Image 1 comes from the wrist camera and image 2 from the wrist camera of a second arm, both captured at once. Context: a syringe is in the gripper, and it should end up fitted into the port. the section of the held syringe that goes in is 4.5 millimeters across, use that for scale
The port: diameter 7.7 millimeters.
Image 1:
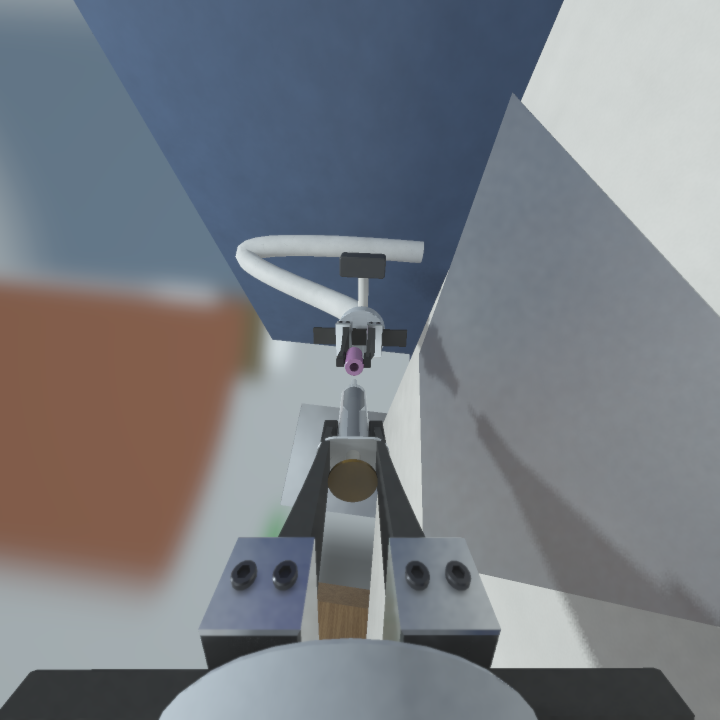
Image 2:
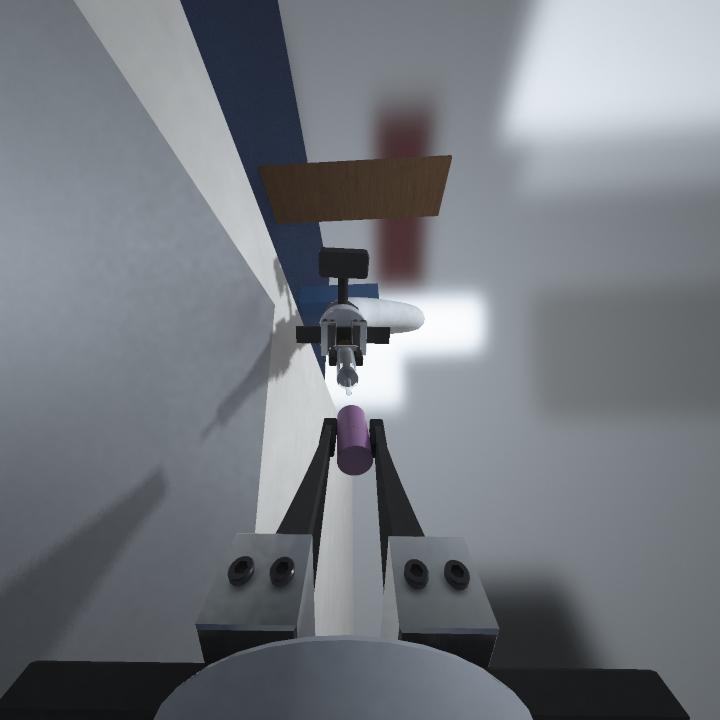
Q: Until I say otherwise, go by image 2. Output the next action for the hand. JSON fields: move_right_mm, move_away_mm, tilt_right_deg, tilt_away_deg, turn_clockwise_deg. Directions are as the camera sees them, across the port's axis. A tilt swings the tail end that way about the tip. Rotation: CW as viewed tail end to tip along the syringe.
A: {"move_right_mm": 0.0, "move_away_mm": 0.0, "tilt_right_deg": 0, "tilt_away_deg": 0, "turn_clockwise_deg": 0}
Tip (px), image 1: (354, 381)
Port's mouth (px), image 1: (354, 367)
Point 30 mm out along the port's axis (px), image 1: (354, 382)
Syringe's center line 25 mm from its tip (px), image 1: (353, 397)
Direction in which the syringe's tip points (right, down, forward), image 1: [-0.01, -0.29, 0.96]
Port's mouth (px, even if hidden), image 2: (351, 417)
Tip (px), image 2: (348, 393)
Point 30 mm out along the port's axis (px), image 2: (348, 392)
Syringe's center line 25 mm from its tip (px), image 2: (347, 378)
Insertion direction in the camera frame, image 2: [0.07, 0.30, -0.95]
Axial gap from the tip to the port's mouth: 28.3 mm
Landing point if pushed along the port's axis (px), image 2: (351, 417)
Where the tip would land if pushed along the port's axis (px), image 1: (354, 367)
